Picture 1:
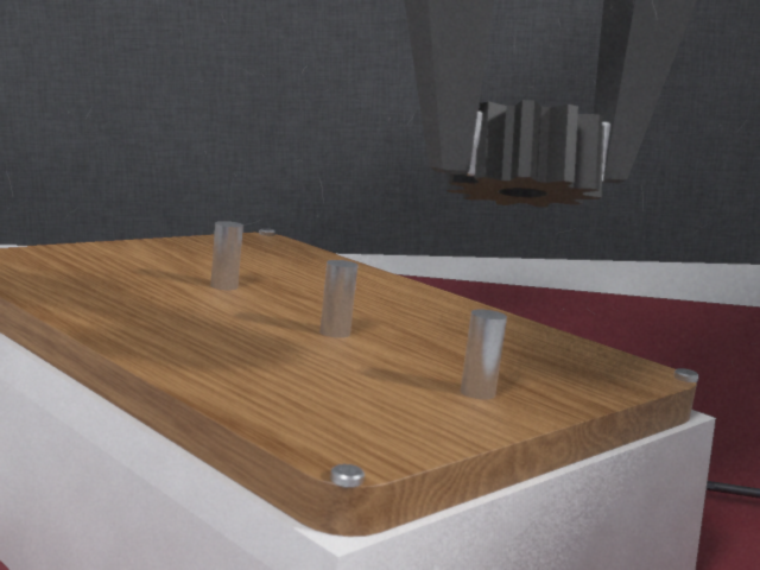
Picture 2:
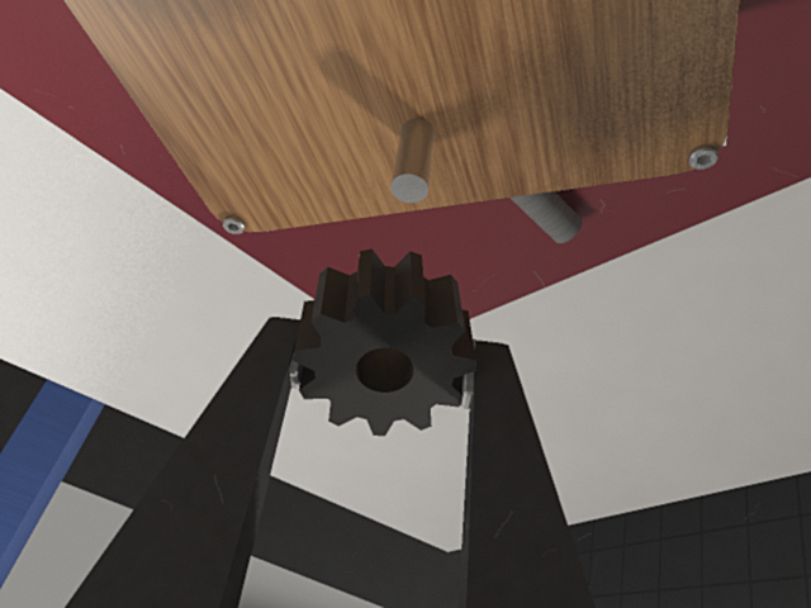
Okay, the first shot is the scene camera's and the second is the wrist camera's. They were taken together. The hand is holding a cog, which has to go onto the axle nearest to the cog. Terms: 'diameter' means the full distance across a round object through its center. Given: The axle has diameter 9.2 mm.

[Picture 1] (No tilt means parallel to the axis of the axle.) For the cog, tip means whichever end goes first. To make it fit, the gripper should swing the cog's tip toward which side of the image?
Left
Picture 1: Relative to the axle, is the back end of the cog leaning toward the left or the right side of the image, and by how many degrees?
Toward the left side, 4.8 degrees
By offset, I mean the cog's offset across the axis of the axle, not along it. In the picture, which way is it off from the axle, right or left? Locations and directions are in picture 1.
right
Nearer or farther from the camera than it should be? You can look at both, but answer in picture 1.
nearer
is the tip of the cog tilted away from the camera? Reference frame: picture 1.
no
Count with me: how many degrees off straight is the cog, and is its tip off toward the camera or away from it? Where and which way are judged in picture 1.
18.5 degrees, toward the camera.
